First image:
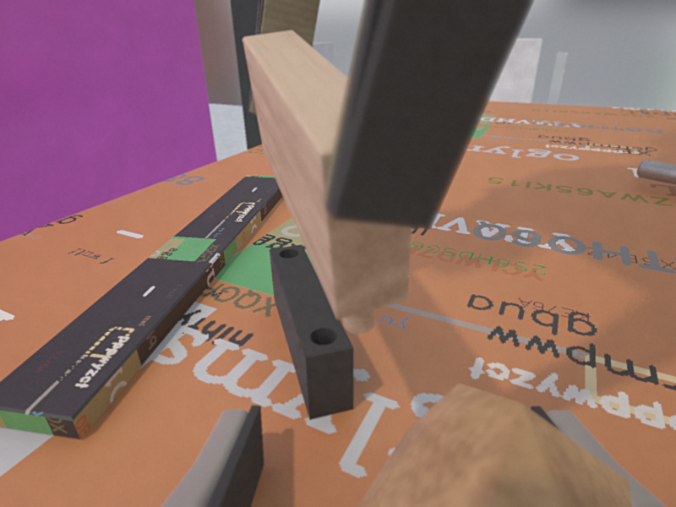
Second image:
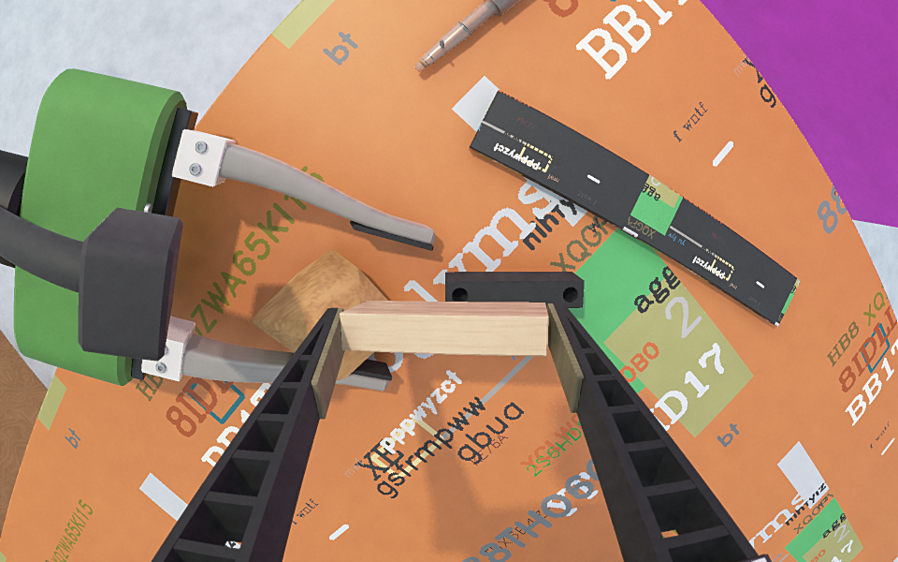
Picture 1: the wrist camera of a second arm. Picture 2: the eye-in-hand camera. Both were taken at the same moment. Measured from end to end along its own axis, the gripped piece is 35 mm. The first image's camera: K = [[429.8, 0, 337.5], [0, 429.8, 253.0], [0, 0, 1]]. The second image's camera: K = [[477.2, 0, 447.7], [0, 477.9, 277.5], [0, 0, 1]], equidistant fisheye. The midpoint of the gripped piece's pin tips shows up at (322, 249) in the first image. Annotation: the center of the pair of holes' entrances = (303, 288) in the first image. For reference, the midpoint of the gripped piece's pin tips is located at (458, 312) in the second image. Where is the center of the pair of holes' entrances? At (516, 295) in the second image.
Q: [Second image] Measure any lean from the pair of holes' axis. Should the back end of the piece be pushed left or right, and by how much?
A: Right, 10.2°

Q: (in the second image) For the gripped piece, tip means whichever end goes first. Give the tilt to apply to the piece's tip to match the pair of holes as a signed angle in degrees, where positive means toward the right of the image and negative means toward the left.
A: -10.2°

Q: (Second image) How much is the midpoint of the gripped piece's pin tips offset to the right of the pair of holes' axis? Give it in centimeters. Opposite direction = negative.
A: -2.31

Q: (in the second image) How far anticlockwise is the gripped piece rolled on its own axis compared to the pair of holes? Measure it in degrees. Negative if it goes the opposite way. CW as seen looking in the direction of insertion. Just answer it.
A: 1.1
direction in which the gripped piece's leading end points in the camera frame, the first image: [0.07, 0.77, 0.63]

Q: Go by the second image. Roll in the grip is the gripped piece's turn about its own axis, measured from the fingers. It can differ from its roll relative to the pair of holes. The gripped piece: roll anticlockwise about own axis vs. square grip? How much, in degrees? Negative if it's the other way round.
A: -0.5
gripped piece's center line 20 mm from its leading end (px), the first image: (312, 160)
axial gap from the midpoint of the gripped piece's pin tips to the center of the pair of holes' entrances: 2.35 cm
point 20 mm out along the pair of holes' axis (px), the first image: (299, 222)
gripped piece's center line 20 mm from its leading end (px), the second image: (449, 324)
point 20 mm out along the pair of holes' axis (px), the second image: (524, 308)
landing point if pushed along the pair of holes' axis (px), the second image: (456, 296)

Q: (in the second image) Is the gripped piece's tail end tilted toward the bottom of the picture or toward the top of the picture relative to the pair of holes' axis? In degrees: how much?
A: 5.9 degrees up

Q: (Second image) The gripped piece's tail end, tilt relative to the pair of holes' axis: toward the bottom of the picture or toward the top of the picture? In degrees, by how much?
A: 5.9 degrees up
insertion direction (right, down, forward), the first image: [0.02, 0.89, 0.46]
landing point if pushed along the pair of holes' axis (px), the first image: (325, 339)

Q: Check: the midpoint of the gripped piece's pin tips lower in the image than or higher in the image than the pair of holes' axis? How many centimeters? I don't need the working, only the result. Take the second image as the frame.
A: 0.03 cm lower

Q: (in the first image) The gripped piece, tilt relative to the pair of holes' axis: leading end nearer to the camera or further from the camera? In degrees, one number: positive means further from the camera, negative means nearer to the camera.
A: 11.2

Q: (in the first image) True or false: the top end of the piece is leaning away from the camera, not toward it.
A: False
